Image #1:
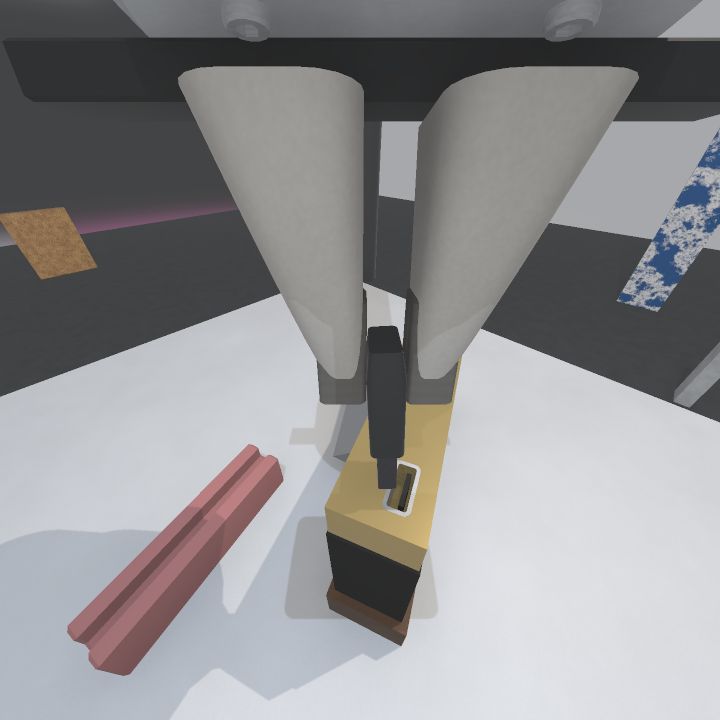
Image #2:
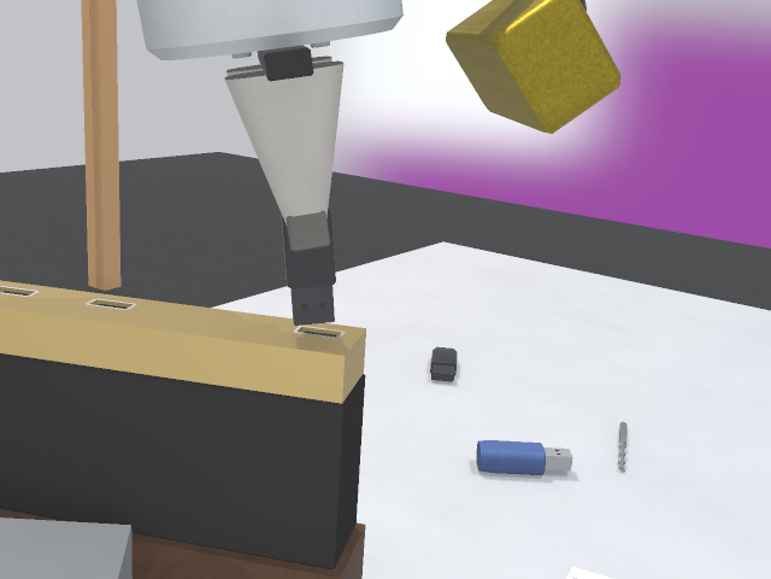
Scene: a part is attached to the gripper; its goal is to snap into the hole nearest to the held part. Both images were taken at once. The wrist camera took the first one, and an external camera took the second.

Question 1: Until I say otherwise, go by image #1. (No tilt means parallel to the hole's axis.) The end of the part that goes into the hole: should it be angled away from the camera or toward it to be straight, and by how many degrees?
Away from the camera, 6°
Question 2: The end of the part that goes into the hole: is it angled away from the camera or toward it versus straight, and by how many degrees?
Toward the camera, 6°
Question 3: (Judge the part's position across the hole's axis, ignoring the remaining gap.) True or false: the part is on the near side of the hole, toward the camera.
False
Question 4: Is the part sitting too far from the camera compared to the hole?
Yes
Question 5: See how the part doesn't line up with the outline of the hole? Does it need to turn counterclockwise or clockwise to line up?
clockwise
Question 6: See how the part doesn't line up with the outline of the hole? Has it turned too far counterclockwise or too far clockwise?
counterclockwise
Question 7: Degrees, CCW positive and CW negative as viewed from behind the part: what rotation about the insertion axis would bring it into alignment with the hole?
-21°
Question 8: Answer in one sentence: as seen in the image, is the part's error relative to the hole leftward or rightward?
Its error is leftward.
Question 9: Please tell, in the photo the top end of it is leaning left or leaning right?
left
